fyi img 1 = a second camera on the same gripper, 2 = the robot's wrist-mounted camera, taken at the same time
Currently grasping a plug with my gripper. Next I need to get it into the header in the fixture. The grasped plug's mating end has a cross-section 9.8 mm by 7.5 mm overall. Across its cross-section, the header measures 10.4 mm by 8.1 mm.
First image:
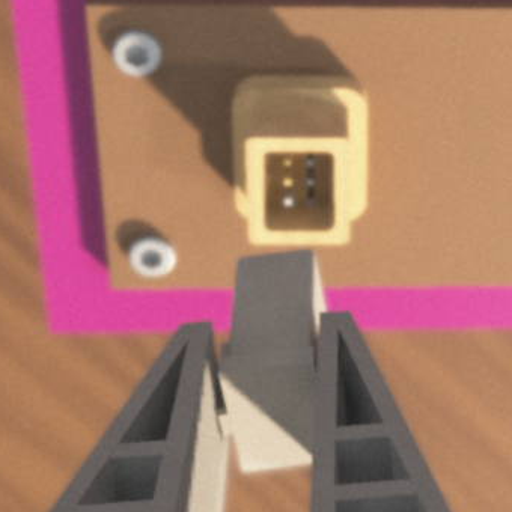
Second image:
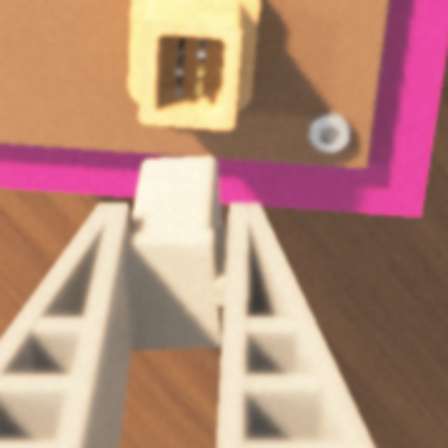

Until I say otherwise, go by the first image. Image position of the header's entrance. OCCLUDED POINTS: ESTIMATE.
(298, 192)

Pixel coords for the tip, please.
(283, 292)

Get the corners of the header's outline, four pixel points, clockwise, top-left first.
(260, 151), (335, 151), (335, 231), (263, 232)

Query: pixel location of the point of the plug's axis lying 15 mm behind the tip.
(278, 393)

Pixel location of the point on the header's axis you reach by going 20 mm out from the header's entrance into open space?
(293, 292)

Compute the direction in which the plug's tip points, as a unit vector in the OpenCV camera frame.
[-0.08, -0.51, 0.86]

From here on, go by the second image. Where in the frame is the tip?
(183, 199)

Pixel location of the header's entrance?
(189, 75)

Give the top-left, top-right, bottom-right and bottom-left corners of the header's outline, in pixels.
(156, 32), (226, 37), (221, 117), (153, 112)

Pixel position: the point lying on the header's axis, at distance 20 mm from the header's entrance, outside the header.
(178, 158)

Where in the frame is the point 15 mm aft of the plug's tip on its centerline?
(174, 278)

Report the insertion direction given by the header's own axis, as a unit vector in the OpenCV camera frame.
[0.00, -0.45, 0.89]

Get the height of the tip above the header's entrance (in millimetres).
23.8 mm

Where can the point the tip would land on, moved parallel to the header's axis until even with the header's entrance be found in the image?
(195, 95)

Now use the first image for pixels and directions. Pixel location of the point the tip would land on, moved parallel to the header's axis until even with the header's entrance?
(290, 171)

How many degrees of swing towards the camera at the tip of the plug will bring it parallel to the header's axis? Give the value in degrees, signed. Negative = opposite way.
-2

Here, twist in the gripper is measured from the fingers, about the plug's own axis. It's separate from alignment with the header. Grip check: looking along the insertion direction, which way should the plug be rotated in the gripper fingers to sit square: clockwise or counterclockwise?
Clockwise

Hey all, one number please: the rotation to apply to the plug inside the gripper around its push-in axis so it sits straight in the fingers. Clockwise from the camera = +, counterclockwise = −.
4°

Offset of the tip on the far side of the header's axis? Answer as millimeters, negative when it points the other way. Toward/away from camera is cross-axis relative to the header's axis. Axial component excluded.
-2.5

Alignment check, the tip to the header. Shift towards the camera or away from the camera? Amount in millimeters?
away, 2.5 mm

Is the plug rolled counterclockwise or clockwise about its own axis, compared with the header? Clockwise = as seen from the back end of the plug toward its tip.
counterclockwise

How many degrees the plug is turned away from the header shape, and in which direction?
8° counterclockwise

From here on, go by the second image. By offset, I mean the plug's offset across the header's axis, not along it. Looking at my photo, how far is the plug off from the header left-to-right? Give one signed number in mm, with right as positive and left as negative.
+1.0 mm

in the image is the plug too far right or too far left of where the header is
too far right
